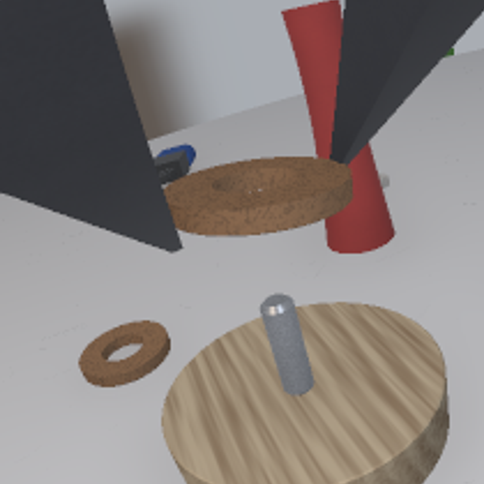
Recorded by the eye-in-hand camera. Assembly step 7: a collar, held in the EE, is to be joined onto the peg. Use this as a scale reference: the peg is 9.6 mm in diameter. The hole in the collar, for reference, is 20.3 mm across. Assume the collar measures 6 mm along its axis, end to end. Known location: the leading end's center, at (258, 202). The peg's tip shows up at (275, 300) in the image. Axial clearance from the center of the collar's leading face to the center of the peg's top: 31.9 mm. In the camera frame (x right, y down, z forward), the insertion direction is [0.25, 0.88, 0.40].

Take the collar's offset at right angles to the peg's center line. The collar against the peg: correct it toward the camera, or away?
away

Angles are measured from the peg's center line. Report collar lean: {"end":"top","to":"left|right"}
{"end":"top","to":"right"}

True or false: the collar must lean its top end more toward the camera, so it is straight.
True

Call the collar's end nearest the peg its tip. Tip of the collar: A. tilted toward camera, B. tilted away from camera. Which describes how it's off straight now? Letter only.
A

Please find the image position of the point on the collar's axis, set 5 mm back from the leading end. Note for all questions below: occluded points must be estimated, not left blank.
(256, 181)

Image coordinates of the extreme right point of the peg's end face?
(287, 297)

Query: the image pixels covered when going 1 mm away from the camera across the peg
1.8

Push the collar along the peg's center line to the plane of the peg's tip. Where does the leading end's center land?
(289, 317)

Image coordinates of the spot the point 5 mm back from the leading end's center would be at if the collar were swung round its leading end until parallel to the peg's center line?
(253, 182)
